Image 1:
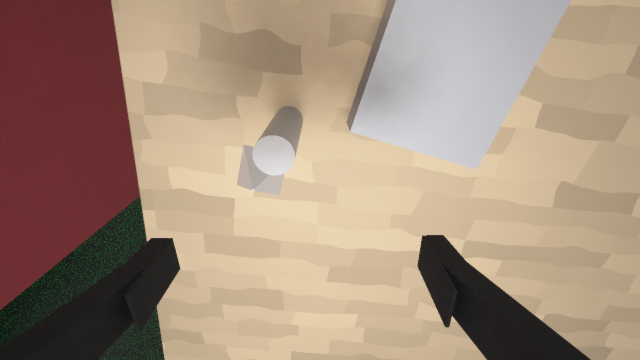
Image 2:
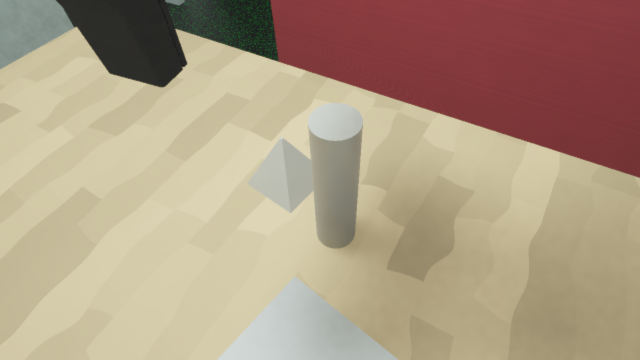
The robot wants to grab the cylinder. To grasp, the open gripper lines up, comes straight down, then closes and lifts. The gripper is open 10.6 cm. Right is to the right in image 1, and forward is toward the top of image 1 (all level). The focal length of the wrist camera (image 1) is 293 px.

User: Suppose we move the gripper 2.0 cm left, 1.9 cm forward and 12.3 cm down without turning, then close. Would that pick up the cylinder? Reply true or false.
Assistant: true

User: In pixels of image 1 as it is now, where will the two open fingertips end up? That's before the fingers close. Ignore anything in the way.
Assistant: (215, 136) and (349, 134)
